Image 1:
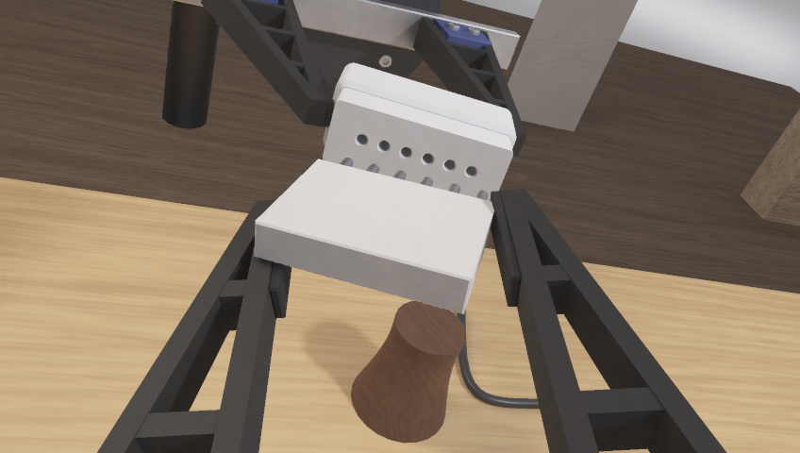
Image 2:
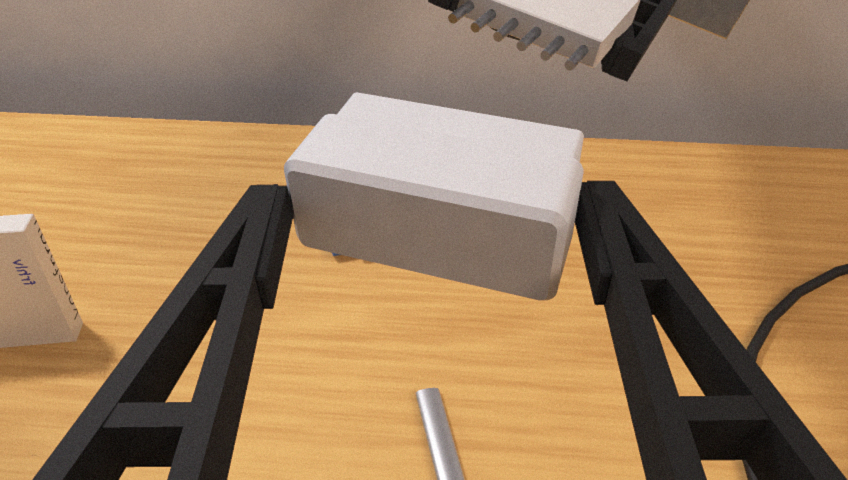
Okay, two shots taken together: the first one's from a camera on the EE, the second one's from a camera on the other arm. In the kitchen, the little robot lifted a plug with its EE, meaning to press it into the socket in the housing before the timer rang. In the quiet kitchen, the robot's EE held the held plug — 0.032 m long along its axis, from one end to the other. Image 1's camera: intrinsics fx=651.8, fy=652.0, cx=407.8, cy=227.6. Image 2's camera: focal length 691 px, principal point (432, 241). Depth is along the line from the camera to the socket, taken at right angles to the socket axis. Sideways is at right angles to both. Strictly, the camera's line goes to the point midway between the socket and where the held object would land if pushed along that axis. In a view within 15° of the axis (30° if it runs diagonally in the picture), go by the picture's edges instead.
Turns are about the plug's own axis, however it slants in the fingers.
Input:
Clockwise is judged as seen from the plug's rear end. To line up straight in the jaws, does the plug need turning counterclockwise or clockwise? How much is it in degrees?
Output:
counterclockwise, 10.2°
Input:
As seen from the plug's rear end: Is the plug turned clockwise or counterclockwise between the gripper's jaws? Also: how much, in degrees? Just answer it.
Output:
clockwise, 10.2°
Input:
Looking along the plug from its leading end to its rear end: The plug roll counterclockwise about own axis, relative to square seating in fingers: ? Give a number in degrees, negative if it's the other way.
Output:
10.2
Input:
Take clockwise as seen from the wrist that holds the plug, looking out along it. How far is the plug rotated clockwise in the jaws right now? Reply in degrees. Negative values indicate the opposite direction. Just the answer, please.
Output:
10.2
